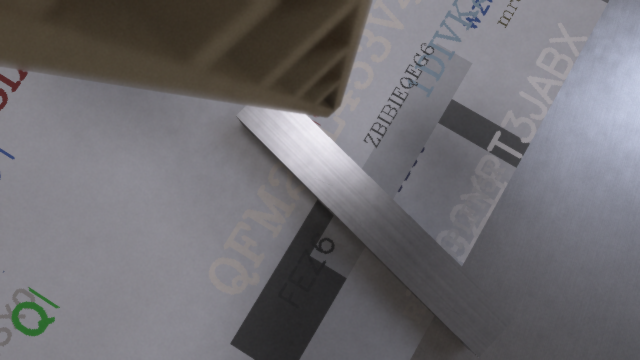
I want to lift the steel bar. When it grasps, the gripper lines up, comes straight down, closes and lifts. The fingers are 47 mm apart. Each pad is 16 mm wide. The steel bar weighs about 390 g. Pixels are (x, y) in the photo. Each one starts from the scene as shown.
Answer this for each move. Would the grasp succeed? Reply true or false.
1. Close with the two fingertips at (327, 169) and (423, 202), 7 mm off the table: false
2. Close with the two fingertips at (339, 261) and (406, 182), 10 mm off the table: true
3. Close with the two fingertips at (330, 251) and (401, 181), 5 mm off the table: true
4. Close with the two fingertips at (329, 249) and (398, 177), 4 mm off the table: true
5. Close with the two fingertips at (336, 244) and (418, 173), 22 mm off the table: false
